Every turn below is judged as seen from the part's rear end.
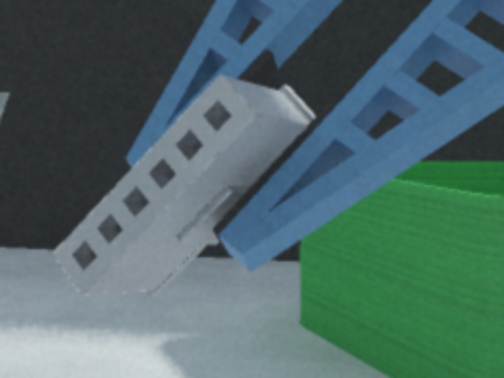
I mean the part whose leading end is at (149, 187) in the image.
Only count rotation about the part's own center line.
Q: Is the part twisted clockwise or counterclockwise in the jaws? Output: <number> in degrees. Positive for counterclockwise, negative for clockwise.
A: 12
